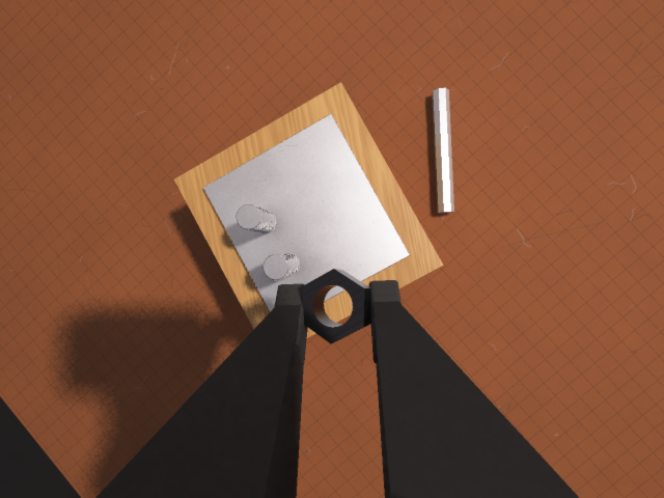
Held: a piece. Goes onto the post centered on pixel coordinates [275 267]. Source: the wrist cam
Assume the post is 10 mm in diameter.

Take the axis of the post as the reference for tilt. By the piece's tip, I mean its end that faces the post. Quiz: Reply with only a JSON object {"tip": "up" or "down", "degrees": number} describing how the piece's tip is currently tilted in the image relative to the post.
{"tip": "down", "degrees": 5.4}
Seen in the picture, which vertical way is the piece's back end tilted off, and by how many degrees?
Up, 5.4°
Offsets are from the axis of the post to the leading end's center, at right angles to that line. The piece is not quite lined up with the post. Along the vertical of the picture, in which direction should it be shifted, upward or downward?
Upward
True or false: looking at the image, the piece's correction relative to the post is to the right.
False
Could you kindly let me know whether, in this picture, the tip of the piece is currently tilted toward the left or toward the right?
The tip is tilted toward the right.
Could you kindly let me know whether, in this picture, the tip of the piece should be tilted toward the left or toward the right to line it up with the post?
The tip should be tilted toward the left.
